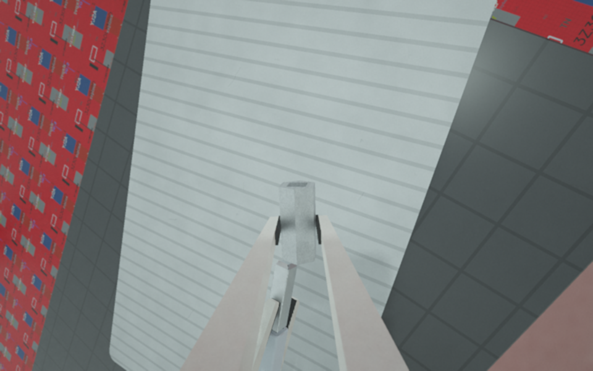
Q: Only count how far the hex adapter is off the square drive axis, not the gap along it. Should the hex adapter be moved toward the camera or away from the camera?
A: away from the camera
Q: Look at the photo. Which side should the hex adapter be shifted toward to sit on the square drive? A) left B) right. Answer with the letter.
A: A
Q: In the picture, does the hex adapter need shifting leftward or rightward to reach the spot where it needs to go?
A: It needs shifting leftward.
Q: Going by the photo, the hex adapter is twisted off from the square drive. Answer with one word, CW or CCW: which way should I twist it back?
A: CW
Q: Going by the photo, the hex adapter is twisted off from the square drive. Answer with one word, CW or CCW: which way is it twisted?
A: CCW
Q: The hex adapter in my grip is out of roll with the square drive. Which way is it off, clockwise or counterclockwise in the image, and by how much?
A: Counterclockwise, by 25°.
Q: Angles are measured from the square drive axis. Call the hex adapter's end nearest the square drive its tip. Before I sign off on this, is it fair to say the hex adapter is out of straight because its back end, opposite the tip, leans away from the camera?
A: No
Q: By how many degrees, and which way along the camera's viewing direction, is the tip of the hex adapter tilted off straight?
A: 7° away from the camera
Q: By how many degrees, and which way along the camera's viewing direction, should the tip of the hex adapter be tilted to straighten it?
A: 7° toward the camera
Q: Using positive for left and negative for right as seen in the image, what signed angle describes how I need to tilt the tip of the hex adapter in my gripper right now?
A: 11°
